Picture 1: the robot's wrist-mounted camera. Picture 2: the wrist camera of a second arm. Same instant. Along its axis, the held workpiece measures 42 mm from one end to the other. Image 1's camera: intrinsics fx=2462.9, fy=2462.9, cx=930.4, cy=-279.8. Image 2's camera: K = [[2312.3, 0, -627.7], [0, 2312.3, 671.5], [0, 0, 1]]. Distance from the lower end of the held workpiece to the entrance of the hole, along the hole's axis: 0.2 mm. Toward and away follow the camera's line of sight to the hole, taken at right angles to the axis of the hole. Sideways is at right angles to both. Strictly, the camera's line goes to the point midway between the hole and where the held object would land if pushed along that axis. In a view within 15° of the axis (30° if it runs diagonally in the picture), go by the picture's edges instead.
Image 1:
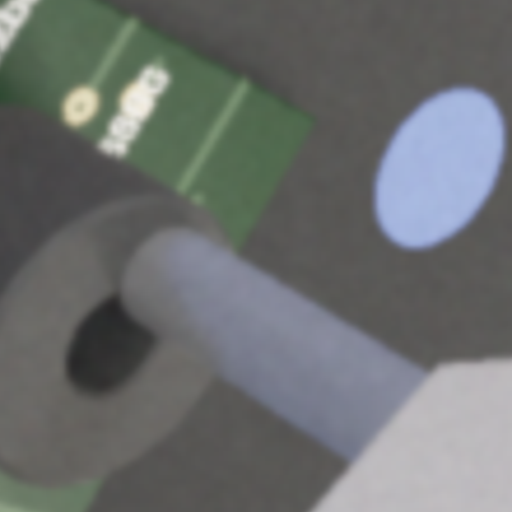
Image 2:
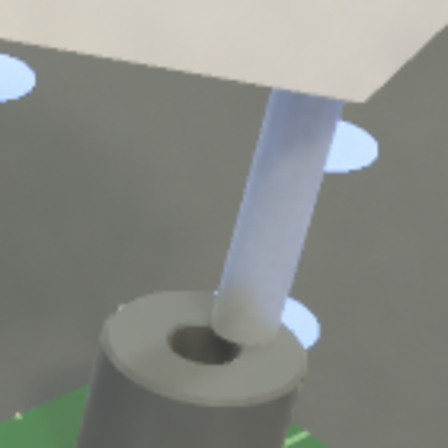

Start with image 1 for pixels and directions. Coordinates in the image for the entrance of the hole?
(115, 344)

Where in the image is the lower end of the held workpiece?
(163, 274)

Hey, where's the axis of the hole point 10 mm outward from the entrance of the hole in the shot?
(253, 435)

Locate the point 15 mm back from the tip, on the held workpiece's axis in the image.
(377, 409)

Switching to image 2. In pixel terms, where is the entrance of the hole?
(204, 342)

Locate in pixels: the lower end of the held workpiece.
(243, 326)

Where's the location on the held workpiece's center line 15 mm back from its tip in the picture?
(295, 140)

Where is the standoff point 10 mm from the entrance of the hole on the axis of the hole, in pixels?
(237, 221)

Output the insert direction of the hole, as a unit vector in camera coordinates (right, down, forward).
[0.02, 0.73, 0.68]

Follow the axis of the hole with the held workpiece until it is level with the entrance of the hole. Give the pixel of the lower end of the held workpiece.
(243, 328)

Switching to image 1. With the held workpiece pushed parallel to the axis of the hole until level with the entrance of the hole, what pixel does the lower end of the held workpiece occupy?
(161, 273)

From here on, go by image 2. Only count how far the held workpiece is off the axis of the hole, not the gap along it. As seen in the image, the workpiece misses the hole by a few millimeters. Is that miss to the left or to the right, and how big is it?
To the right, 2 mm

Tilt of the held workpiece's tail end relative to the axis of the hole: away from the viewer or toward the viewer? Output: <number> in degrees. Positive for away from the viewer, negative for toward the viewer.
0.0

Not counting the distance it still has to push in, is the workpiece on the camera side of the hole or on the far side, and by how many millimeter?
On the far side, 3 mm.

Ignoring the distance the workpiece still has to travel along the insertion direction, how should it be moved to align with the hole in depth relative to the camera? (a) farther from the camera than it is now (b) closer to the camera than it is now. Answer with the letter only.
b

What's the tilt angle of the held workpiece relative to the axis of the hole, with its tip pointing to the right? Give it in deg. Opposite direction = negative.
0.1
